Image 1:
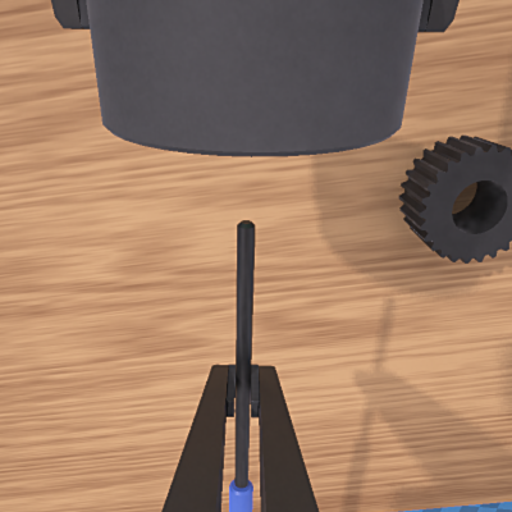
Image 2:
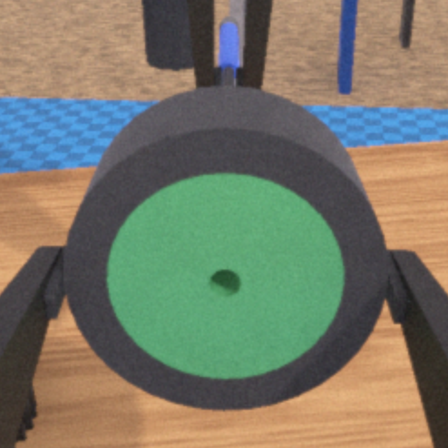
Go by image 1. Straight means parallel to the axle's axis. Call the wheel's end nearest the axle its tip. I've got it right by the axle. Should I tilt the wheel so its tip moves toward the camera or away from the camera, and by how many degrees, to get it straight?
Tip toward the camera, 3°
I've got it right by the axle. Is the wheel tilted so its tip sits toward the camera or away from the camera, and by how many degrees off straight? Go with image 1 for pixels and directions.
Tip away from the camera, 3°
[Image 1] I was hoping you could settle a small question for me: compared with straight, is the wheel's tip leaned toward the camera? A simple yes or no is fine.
No
